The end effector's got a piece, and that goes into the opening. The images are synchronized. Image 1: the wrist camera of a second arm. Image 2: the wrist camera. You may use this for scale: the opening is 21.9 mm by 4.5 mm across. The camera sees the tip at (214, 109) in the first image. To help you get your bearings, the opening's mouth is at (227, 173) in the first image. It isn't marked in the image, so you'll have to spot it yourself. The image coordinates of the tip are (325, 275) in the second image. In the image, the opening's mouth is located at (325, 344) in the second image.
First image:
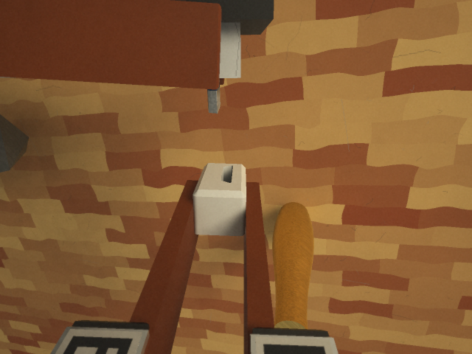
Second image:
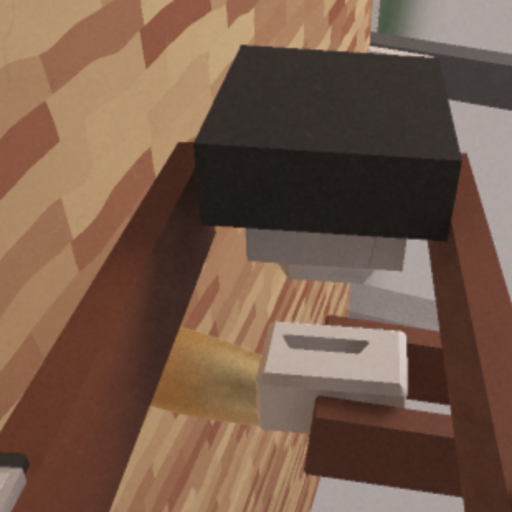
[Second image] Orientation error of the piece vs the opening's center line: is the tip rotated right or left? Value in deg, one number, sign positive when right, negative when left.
-1
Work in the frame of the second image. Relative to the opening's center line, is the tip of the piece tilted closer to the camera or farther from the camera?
farther
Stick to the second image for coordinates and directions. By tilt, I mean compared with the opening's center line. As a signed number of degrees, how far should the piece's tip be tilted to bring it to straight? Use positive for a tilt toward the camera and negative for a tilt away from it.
+2°
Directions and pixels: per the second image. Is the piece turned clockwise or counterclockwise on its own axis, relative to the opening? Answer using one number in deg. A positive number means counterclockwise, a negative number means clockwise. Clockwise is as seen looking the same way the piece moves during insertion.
2
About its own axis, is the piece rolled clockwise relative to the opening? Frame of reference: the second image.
no
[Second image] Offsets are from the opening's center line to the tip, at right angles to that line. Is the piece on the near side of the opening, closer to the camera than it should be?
Yes
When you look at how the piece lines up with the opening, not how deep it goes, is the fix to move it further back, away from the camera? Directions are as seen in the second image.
Yes
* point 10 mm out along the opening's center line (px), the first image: (227, 151)
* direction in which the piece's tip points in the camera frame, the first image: [0.01, 0.93, 0.38]
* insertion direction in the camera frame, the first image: [-0.03, 0.93, 0.36]
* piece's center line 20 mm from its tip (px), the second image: (329, 202)
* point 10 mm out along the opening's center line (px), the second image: (326, 314)
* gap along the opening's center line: 27 mm
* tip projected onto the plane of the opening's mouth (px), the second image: (323, 361)
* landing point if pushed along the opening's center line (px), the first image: (214, 172)
